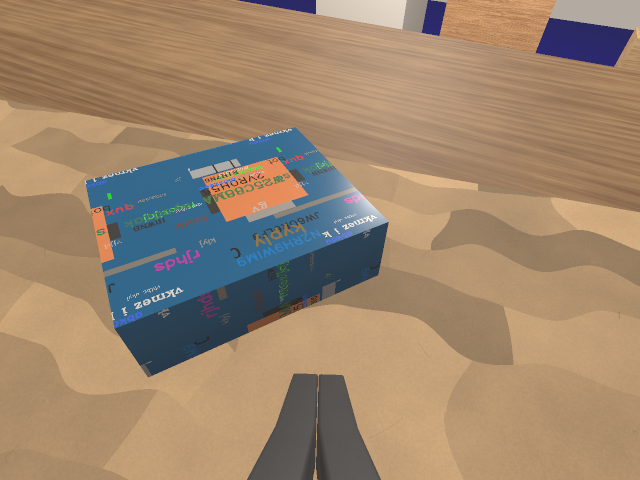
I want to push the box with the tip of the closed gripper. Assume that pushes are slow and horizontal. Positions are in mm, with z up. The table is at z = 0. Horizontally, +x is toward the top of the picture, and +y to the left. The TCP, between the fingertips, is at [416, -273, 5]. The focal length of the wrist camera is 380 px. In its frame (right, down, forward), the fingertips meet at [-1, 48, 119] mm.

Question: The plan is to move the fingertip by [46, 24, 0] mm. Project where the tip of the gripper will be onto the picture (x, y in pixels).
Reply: [258, 277]

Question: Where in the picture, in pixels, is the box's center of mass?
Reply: [235, 229]

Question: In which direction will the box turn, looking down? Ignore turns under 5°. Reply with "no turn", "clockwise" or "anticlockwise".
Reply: no turn

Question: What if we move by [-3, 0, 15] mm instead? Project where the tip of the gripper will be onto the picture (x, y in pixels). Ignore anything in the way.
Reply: [318, 379]
